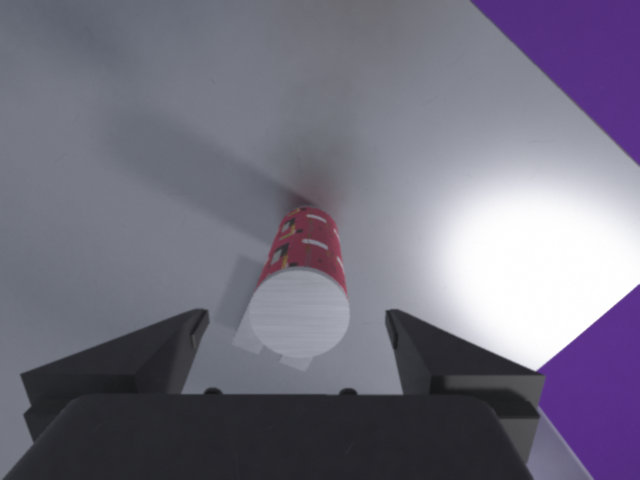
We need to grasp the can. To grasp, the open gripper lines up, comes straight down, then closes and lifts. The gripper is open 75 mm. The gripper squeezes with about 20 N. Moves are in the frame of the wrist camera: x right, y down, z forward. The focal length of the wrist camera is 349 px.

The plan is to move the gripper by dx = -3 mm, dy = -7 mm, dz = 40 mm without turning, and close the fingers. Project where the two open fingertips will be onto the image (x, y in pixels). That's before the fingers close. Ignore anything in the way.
(226, 287) and (365, 287)

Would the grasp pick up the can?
Yes.

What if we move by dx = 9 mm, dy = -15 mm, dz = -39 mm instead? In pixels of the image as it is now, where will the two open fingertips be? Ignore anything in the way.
(199, 293) and (437, 294)

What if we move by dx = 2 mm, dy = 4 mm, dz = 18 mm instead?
(225, 315) and (382, 316)

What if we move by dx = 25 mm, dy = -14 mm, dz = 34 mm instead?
(278, 275) and (421, 276)

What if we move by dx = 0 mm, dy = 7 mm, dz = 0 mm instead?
(209, 332) and (385, 332)
